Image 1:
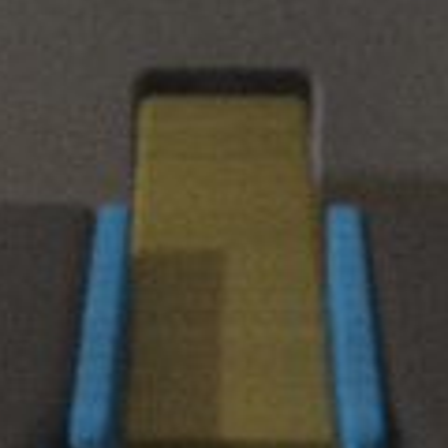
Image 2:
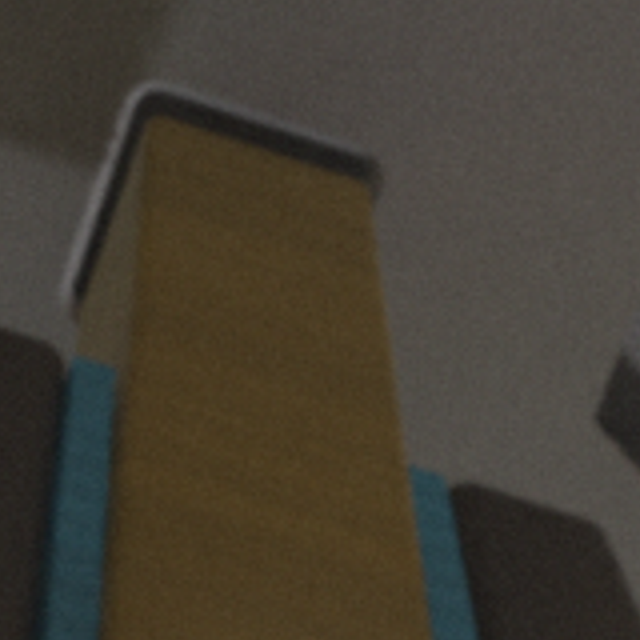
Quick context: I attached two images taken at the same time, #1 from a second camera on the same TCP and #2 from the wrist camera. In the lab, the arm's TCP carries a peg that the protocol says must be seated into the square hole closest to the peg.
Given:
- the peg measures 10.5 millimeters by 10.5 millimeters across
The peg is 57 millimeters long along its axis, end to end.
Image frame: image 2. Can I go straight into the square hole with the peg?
Yes. It's lined up and straight, so push it straight in.
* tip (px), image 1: (223, 177)
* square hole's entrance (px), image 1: (225, 159)
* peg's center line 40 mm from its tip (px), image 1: (227, 408)
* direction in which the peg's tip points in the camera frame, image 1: [0.01, -0.37, 0.93]
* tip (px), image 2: (224, 256)
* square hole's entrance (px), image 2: (219, 237)
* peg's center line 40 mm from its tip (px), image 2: (223, 623)
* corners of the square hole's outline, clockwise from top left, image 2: (141, 86), (378, 164), (297, 386), (64, 309)
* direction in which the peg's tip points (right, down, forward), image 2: [0.10, -0.21, 0.97]
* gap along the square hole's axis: 3.2 mm
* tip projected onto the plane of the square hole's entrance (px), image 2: (223, 234)
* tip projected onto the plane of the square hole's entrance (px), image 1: (223, 162)
